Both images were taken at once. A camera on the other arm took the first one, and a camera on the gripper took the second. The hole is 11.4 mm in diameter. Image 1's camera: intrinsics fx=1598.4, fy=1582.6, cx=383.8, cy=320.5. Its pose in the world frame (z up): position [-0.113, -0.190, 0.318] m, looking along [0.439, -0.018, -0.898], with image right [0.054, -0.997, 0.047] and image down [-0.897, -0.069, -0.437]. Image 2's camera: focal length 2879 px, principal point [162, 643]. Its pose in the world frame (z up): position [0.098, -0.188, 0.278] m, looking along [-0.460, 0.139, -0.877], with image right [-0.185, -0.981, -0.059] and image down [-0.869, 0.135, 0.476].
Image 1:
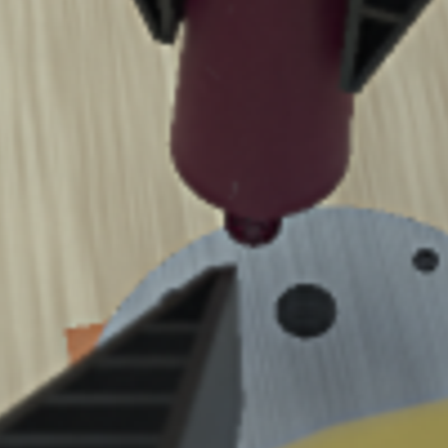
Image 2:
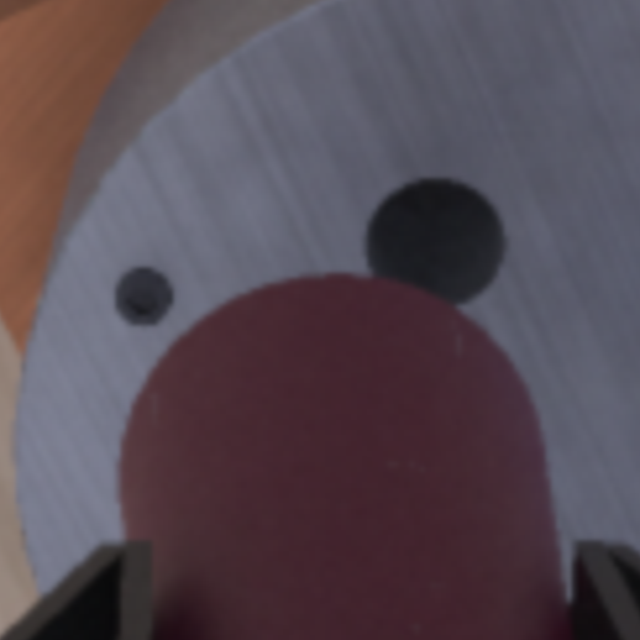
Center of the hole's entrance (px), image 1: [306, 310]
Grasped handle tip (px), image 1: [253, 224]
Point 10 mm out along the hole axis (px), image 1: [306, 285]
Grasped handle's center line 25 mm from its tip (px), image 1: [261, 136]
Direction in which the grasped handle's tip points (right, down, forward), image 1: [-0.12, 0.49, 0.86]
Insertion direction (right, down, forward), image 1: [-0.05, 0.44, 0.90]
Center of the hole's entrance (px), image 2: [434, 244]
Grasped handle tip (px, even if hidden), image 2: [314, 365]
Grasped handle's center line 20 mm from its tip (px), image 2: [329, 462]
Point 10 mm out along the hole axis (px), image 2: [438, 290]
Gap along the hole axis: 26.9 mm
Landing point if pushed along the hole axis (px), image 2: [318, 235]
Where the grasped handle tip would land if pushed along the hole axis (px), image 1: [257, 296]
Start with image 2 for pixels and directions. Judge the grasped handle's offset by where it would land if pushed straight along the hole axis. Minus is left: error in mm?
-9.4 mm
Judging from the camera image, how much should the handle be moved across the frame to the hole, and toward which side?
9.4 mm toward the right
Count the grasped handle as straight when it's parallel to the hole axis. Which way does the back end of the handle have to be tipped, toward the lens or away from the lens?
Away from the lens
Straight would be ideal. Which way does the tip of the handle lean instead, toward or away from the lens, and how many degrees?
Away from the lens, 4°
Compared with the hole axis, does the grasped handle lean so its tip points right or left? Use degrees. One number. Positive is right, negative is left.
-4
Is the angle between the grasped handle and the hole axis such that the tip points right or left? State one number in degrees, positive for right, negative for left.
-4
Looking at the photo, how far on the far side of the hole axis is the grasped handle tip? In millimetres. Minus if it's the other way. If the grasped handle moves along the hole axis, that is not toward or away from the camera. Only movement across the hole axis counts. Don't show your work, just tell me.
-1.1
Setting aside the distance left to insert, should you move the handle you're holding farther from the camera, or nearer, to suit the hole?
Farther
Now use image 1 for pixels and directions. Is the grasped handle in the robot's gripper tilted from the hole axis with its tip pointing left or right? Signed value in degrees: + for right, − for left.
-4
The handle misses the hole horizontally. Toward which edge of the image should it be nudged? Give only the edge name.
right
